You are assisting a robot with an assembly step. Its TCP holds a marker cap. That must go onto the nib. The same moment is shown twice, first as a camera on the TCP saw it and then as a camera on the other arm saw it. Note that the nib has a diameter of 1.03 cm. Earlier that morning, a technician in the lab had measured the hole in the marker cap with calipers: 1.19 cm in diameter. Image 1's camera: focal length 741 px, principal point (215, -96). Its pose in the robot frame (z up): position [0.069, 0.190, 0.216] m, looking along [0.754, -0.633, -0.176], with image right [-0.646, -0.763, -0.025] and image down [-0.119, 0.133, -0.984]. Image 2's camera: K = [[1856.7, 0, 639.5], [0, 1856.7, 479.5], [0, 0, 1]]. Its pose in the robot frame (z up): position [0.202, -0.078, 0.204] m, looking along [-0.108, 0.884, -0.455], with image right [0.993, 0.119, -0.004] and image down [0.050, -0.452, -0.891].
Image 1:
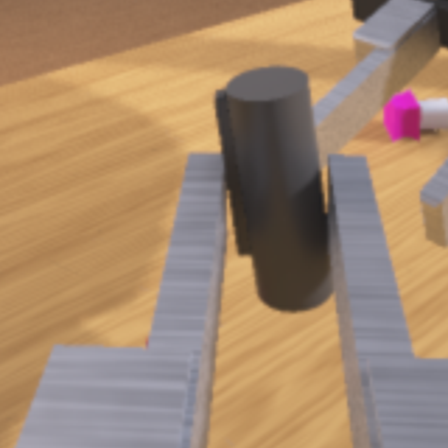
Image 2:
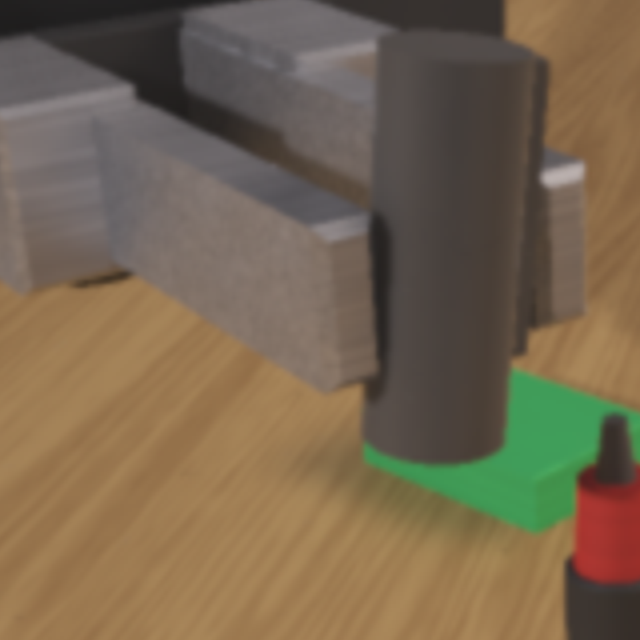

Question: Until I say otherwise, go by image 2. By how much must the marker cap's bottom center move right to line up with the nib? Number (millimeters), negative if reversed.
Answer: 20
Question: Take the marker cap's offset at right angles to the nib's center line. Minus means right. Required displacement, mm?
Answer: -20 mm
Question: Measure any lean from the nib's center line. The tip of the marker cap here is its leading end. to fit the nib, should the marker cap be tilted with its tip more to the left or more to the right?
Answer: right
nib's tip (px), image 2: (614, 418)
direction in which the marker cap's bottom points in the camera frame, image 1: [0.15, 0.98, 0.15]
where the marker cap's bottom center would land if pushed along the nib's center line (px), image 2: (435, 482)
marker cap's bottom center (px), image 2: (433, 438)
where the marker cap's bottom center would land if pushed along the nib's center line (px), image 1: (296, 309)
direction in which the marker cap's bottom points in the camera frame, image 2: [-0.10, 0.91, 0.39]
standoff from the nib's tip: 5 mm
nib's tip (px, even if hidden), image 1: (168, 307)
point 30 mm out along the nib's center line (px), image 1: (162, 167)
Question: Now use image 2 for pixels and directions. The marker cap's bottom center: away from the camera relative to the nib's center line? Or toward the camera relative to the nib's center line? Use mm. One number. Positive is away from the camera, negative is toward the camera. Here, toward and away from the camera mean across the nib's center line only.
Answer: -15
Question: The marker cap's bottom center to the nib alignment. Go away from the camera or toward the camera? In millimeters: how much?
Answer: away, 15 mm
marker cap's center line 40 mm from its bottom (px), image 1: (268, 91)
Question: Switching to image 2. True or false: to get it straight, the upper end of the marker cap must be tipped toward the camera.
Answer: True
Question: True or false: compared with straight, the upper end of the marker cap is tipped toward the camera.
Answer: False
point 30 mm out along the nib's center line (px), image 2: (612, 168)
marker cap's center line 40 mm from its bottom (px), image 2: (455, 64)
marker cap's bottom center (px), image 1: (295, 285)
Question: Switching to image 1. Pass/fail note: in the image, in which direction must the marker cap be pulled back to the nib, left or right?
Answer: Left
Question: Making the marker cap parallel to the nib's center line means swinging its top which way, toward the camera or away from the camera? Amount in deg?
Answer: toward, 1°
